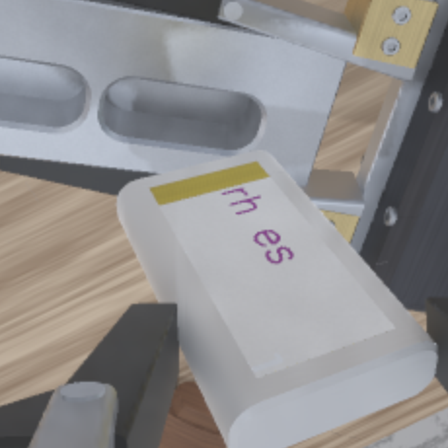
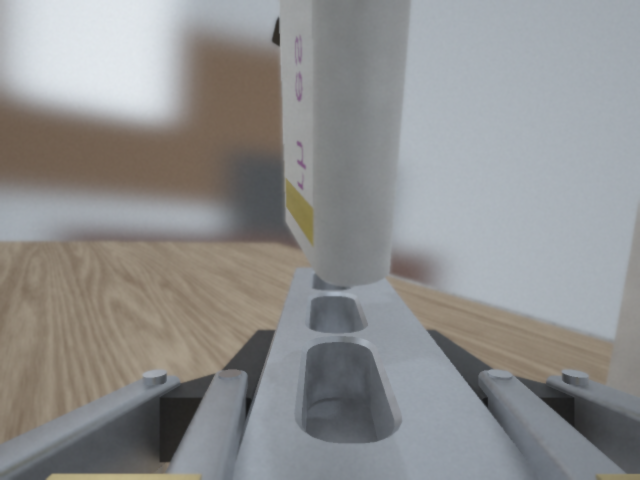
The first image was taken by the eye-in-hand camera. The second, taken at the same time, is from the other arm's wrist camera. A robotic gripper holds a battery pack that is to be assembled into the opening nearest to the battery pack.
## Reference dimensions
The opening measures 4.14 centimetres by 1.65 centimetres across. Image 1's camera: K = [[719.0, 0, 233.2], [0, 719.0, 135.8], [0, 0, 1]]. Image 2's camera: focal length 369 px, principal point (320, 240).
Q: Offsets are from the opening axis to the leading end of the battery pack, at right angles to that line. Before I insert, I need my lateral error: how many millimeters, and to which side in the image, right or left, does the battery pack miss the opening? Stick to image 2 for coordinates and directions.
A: 3 mm, left

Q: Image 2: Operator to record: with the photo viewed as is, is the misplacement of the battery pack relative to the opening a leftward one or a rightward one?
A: Leftward

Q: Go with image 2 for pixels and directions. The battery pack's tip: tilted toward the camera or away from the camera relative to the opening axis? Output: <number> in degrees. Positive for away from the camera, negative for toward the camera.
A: 14

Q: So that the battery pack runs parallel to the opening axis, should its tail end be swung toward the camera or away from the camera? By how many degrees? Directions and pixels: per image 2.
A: away, 14°

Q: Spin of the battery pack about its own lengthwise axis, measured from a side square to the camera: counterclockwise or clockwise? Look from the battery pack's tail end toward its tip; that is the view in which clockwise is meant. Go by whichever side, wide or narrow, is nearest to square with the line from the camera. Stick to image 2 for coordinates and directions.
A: counterclockwise

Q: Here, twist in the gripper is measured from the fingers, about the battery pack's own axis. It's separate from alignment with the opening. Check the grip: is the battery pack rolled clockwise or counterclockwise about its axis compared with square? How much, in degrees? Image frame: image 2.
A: clockwise, 1°

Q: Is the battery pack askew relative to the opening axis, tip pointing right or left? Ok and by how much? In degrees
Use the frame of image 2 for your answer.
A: left, 1°

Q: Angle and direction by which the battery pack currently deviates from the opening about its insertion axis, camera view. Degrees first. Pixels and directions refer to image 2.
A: 15° counterclockwise

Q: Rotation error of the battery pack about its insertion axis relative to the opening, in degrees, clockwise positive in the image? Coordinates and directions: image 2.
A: -15

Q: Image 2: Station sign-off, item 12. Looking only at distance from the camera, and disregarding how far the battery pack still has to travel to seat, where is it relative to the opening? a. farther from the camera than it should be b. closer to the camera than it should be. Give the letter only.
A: b
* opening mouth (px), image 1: (184, 117)
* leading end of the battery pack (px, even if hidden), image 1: (197, 186)
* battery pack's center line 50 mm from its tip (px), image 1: (301, 342)
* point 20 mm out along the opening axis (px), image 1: (193, 156)
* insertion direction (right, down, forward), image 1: [-0.17, -0.47, 0.87]
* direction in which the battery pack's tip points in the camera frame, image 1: [-0.40, -0.48, 0.78]
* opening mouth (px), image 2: (342, 375)
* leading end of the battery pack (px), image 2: (329, 244)
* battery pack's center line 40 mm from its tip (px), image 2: (332, 18)
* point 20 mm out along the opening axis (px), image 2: (343, 283)
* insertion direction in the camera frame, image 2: [0.00, 0.99, 0.12]
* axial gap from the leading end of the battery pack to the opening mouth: 28 mm
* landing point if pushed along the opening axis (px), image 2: (328, 376)
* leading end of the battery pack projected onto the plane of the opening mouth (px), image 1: (184, 128)
